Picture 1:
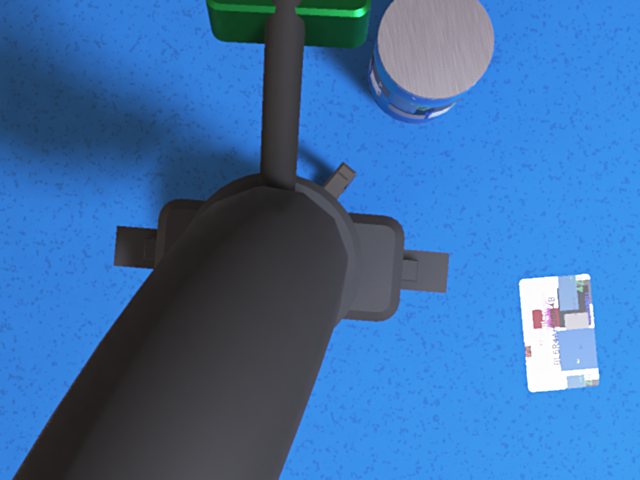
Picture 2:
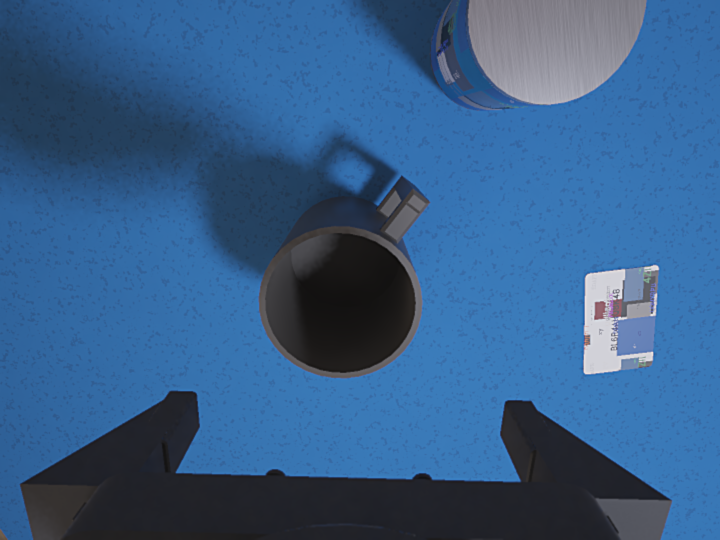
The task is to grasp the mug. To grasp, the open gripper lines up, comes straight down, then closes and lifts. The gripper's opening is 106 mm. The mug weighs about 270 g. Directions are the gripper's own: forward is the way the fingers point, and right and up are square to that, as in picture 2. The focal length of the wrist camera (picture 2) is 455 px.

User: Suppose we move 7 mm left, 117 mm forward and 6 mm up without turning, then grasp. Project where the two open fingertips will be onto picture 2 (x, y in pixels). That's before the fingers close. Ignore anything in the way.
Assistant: (252, 282) and (432, 288)

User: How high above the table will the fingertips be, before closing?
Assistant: 71 mm

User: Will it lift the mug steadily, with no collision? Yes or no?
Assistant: Yes

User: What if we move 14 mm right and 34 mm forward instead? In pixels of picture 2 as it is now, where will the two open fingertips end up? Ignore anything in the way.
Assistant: (259, 363) and (510, 370)

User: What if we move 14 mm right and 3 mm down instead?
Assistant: (239, 417) and (539, 425)

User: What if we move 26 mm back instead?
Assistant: (169, 461) and (527, 471)

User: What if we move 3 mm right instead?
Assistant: (206, 410) and (509, 418)
